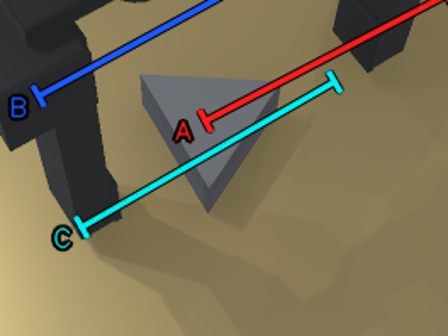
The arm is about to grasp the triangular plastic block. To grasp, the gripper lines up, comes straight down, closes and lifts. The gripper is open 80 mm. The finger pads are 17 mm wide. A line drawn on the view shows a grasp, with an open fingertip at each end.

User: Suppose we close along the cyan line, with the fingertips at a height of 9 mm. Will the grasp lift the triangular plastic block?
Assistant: Yes
